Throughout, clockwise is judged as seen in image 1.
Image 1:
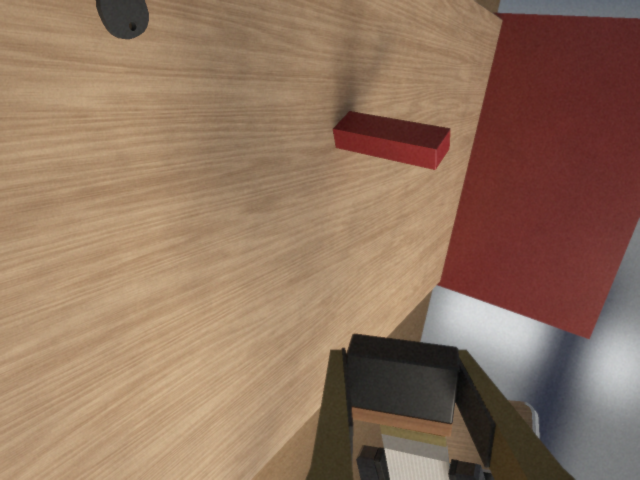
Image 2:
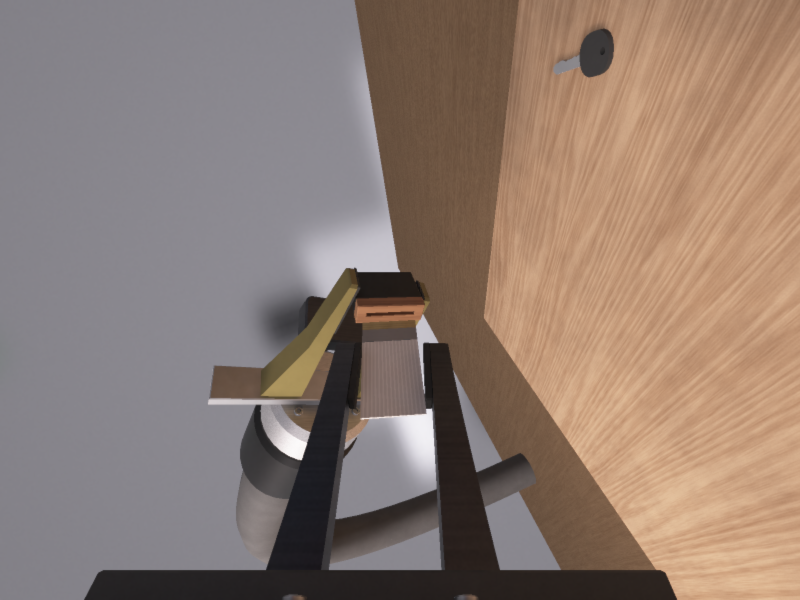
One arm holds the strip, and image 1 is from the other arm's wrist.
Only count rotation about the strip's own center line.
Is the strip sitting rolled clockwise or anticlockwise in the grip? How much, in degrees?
0°

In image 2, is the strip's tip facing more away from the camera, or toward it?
Away
